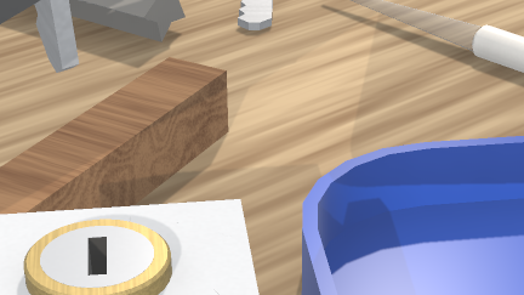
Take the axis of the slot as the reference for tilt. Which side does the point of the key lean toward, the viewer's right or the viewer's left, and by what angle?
The viewer's right, 3°
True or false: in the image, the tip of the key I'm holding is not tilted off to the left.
True
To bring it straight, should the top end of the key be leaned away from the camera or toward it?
Lean it 18 degrees away from the camera.
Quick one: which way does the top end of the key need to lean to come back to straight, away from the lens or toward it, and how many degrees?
Away from the lens, 18°
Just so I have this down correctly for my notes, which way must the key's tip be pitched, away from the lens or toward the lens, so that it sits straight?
Toward
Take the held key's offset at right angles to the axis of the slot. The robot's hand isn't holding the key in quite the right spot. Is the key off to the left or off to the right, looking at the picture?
It's off to the left.
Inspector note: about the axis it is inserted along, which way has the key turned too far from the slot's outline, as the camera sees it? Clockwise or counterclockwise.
counterclockwise
